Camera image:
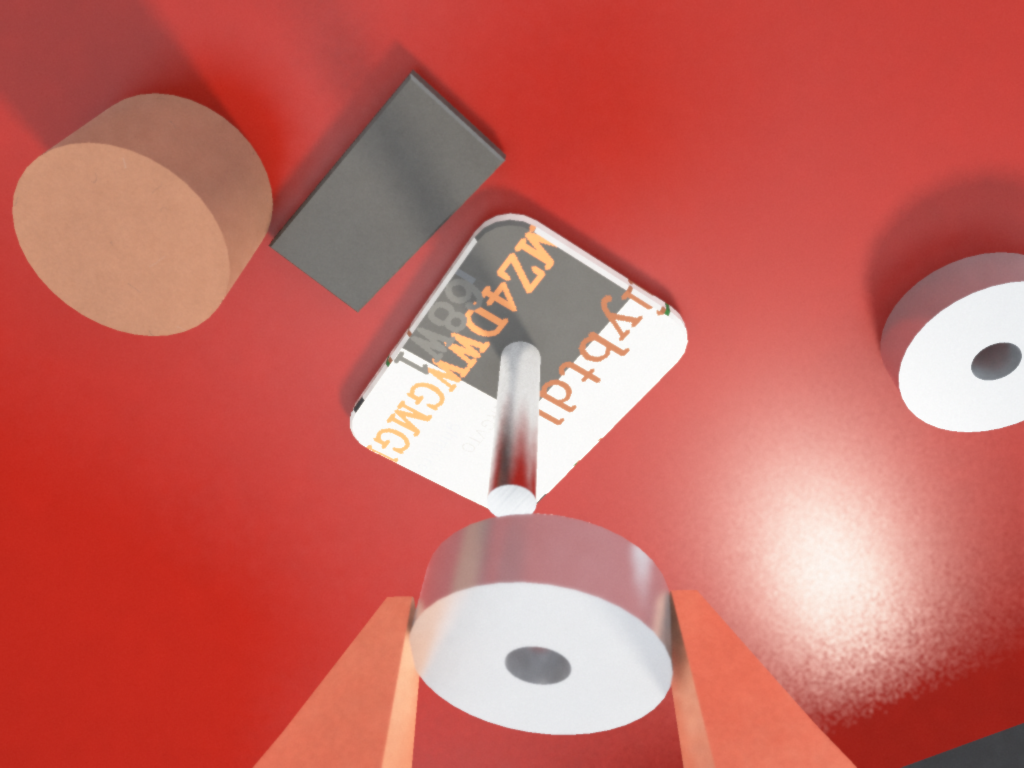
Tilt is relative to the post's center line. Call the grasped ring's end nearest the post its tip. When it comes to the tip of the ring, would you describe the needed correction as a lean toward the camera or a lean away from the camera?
Away

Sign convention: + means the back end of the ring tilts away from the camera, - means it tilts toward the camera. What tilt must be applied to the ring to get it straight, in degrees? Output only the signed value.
-2

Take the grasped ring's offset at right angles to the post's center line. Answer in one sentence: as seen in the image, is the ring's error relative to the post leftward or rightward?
Its error is rightward.

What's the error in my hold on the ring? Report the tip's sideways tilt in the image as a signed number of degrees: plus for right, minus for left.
5°

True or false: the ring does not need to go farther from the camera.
False

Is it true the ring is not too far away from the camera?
Yes
